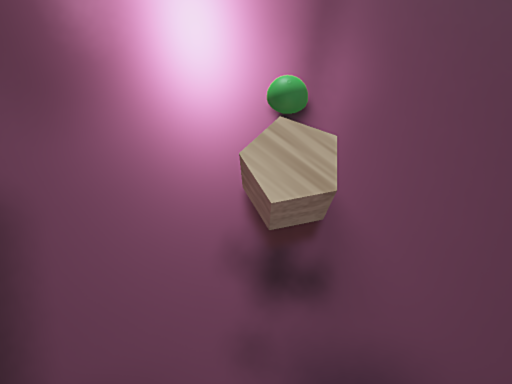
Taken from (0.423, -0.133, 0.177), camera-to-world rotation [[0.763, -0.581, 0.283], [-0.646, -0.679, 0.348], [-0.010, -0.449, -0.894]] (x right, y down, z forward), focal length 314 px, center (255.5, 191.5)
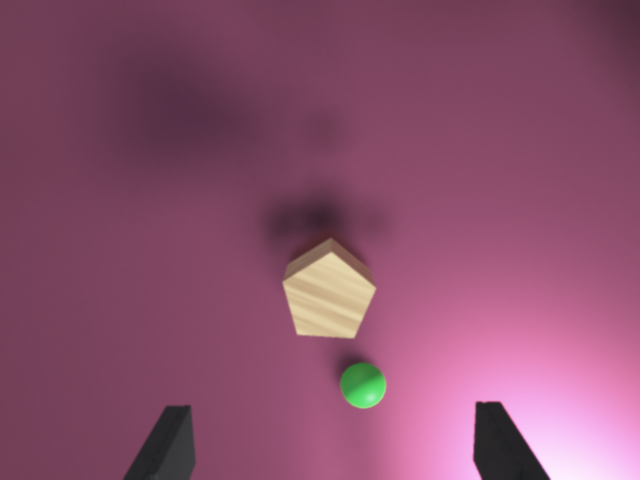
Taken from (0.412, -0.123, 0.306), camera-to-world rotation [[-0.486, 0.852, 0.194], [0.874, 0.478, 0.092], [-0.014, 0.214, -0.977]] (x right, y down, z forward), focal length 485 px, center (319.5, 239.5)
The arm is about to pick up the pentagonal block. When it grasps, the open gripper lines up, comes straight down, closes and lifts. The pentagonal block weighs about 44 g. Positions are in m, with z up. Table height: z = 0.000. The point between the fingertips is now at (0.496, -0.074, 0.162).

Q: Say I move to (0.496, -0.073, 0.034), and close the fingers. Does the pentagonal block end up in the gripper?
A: Yes

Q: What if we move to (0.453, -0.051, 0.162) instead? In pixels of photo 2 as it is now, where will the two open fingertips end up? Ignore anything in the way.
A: (315, 362) and (607, 357)

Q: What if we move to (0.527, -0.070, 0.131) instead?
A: (190, 451) and (418, 448)

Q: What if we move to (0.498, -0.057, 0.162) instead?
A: (236, 460) and (512, 457)

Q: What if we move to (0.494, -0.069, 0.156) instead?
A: (213, 426) and (483, 423)

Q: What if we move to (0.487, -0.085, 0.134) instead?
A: (197, 359) and (439, 355)

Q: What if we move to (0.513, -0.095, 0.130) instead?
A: (150, 396) and (382, 393)

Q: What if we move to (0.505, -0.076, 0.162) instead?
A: (176, 452) and (453, 449)
